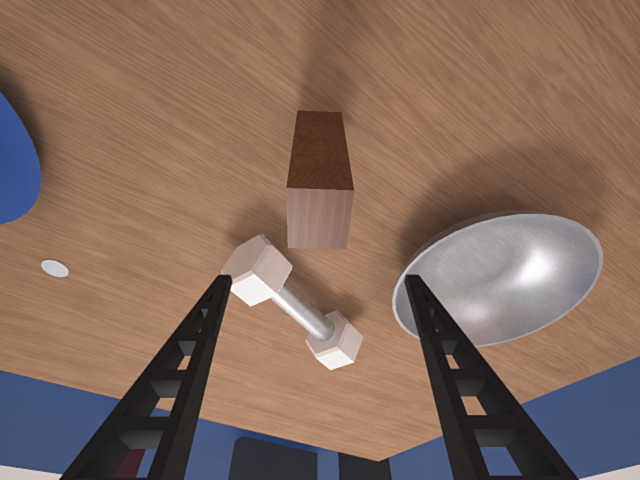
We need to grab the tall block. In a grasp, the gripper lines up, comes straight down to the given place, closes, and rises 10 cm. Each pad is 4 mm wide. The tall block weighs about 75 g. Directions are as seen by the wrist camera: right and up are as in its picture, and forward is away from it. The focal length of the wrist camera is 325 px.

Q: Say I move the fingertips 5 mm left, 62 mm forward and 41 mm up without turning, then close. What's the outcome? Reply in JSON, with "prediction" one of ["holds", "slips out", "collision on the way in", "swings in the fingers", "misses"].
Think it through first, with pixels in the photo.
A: Open fingertips: (252, 193) and (368, 193)
Their height above the table: 78 mm
Way in: clear.
The fingers overlap it by 28 mm from their tips.
Width at the pads: 32 mm
Once gripped, the pads press on it head-on.
Weight: about 75 g
Center of mass: (318, 170), 2 mm horizontally from the middle of where it's gripped
The pads can hold that.
Answer: {"prediction": "holds"}

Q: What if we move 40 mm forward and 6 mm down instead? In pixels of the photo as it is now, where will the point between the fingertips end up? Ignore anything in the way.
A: (318, 280)

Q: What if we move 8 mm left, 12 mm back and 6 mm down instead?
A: (295, 300)
